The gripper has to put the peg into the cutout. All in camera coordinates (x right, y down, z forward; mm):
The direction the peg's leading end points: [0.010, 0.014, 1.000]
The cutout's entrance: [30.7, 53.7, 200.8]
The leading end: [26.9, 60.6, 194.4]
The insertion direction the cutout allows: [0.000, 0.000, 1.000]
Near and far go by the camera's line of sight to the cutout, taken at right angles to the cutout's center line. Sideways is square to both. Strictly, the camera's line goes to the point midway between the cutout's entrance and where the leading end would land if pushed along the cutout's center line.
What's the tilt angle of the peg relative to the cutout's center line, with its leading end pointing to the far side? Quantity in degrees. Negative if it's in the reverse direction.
1

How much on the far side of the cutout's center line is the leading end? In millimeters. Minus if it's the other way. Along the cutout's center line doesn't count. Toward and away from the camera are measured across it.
4

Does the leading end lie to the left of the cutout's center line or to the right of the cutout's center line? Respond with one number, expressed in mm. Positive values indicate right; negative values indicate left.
-6
